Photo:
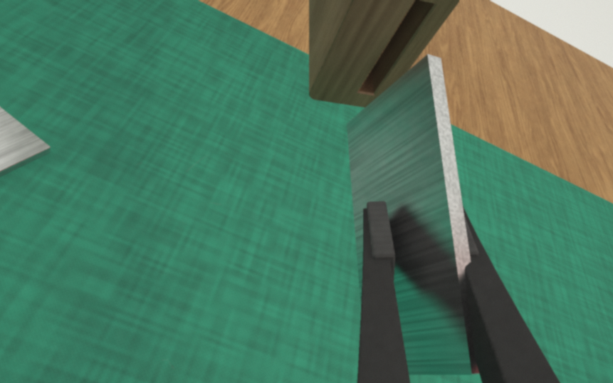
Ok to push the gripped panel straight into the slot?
Not yet. Swing the gripped panel's back end 2° left and 4° toward the camera, pivoting on its leading end. Roll it 12° counterclockwise, as seen from its back end. Move the gripped panel 1.8 mm right and 3.9 mm toward the camera. Then slide it straight in.
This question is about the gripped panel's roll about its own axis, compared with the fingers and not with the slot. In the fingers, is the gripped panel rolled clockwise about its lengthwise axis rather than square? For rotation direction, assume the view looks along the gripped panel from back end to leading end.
Yes
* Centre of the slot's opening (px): (391, 54)
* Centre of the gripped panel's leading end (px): (388, 93)
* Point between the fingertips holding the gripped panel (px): (410, 219)
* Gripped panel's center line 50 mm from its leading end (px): (406, 258)
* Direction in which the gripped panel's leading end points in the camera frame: [-0.05, -0.96, 0.29]
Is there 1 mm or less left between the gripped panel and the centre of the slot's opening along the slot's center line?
No
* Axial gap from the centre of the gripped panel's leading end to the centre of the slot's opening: 11.0 mm
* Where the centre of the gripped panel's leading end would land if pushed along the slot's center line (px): (386, 63)
